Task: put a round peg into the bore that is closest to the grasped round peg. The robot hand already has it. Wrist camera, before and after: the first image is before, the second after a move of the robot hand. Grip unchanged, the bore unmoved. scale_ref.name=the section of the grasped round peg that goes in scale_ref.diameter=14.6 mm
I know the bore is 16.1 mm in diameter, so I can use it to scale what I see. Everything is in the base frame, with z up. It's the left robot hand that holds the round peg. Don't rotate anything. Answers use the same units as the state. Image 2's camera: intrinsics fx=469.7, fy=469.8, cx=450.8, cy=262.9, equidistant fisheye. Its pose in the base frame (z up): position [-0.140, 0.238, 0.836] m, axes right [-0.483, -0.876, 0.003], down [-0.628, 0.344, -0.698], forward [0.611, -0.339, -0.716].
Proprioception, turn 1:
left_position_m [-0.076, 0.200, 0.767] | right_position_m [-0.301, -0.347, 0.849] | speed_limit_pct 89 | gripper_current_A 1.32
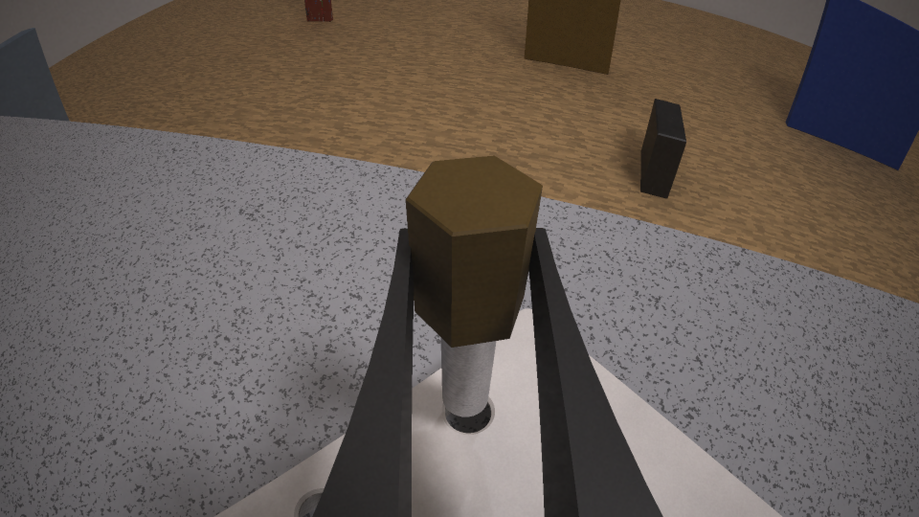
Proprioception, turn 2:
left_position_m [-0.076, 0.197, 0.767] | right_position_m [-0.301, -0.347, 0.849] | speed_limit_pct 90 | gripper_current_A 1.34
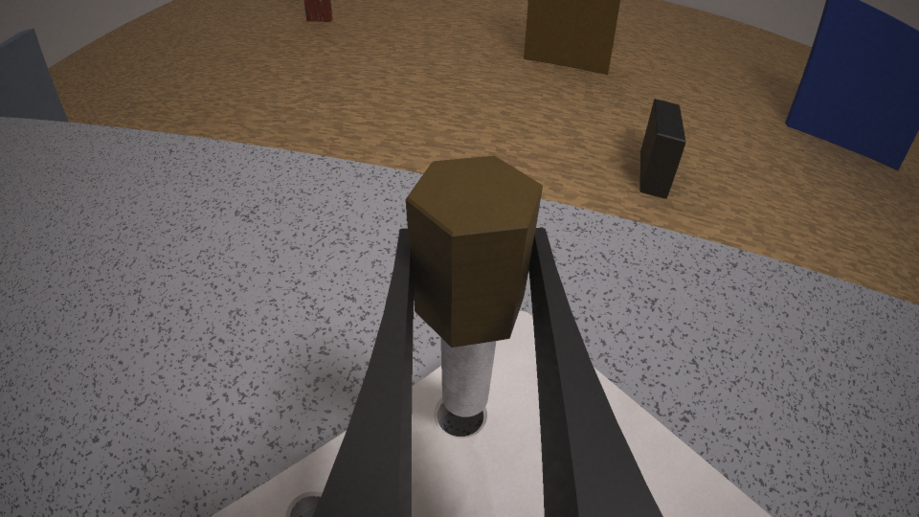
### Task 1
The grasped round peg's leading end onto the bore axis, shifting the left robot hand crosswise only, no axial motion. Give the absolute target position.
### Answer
[-0.075, 0.198, 0.767]

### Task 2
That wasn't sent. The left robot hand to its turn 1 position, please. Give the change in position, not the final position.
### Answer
[0.000, 0.003, 0.000]
